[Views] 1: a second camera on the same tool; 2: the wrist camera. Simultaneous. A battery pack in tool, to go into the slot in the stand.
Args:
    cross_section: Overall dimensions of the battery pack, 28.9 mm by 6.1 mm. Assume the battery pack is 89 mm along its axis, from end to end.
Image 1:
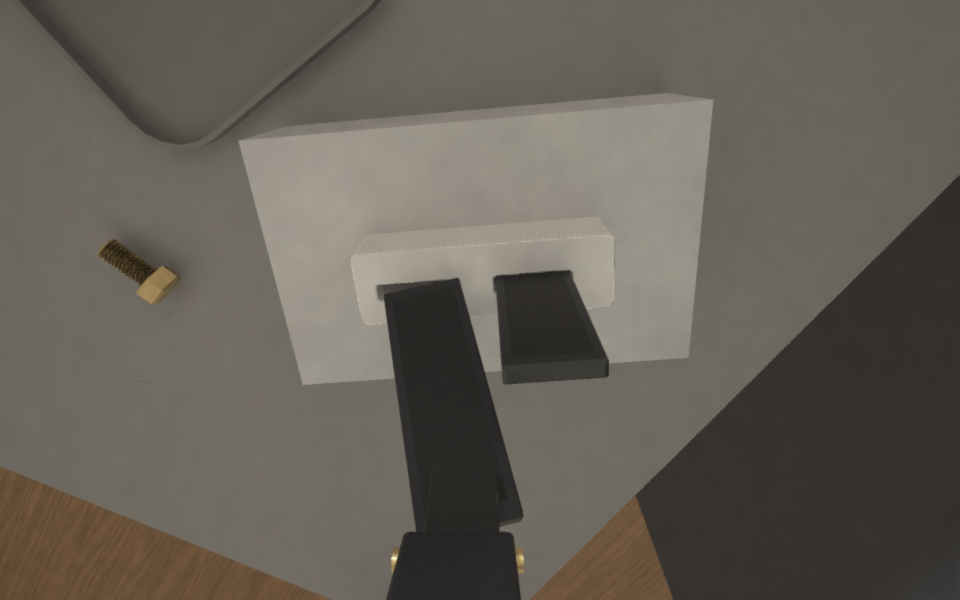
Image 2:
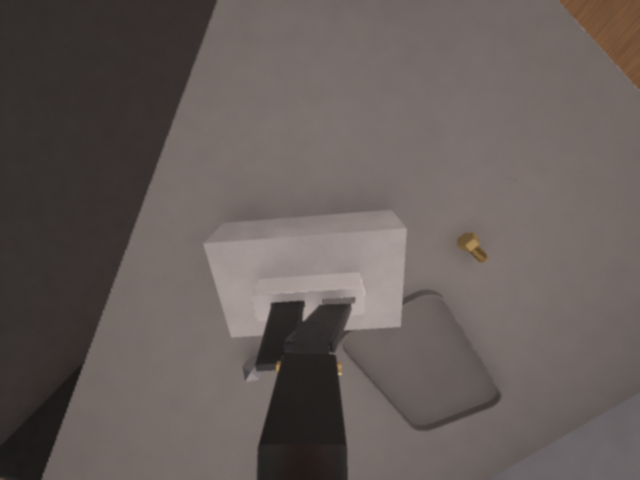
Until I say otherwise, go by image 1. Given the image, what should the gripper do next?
Swing the battery pack's back end 19.3 deg left and 20.6 deg to the near side, pivoting on its leading end. Turn it 3.2 deg clockwise, as seen from its back end. Move the battery pack 2 mm left and 3 mm to the far side. Then guide it straight in.

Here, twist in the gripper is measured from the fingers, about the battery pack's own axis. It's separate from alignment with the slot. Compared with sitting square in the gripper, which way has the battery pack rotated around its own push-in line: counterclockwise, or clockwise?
It has rotated counterclockwise, by 11.0 degrees.

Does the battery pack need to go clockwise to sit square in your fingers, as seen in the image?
Yes
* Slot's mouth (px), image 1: x=415, y=291
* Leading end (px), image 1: x=422, y=289
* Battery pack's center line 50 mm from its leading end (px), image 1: x=445, y=404
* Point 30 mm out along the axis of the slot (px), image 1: x=404, y=326
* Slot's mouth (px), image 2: x=338, y=301
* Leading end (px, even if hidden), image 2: x=335, y=307
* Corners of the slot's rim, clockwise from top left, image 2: x=321, y=299, x=355, y=297, x=355, y=303, x=322, y=305
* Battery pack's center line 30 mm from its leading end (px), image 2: x=329, y=316
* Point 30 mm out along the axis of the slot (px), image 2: x=341, y=325
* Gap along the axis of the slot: 4 mm
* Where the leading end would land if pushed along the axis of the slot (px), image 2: x=335, y=304
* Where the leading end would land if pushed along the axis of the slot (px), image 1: x=423, y=284
